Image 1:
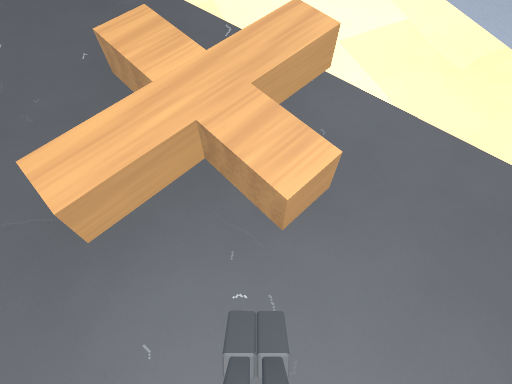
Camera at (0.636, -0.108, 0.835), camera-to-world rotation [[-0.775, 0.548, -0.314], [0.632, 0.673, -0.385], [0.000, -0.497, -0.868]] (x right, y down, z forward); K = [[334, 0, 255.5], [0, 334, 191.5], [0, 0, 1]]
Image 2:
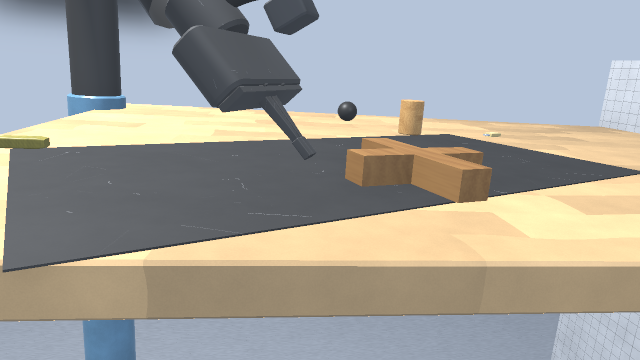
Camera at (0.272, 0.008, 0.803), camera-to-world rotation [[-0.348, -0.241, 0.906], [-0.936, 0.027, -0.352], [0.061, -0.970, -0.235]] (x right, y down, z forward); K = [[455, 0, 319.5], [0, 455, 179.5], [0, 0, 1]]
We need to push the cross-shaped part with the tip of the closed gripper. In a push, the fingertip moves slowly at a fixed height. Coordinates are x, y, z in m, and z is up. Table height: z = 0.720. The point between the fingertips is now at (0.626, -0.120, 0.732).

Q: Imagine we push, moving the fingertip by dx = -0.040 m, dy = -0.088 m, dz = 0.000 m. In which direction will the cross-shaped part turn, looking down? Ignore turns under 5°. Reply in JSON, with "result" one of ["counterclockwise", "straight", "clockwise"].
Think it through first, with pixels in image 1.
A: The push goes from (256, 321) to (199, 89).
In image 1, it goes mostly up.
The center of mass is at (205, 104).
The push's line passes through the center of mass.
Pushing up, through the center of mass, slides it with almost no turn.
Answer: {"result": "straight"}

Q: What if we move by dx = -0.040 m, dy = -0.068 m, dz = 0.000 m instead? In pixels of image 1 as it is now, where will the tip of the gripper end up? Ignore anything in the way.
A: (226, 116)
